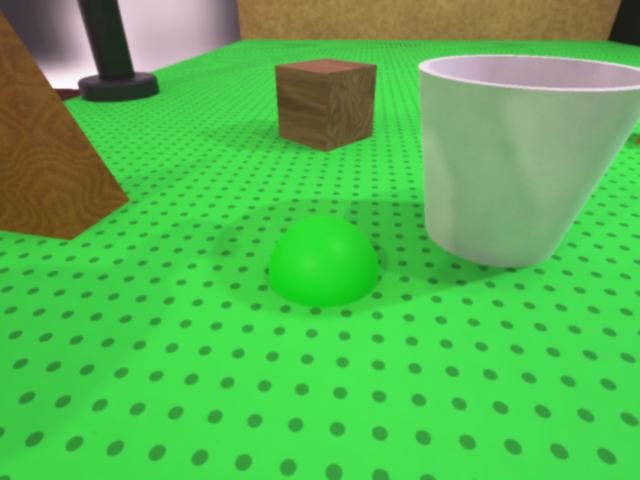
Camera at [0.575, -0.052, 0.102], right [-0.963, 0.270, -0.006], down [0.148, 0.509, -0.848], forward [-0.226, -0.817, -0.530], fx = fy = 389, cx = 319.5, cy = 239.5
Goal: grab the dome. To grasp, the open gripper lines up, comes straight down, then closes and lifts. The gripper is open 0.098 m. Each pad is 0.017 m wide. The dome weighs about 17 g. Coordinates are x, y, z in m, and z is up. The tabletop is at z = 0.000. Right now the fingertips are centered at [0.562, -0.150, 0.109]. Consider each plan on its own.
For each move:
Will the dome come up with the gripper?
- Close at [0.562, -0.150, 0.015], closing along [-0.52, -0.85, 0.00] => No.
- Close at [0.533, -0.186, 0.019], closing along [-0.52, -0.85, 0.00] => No.
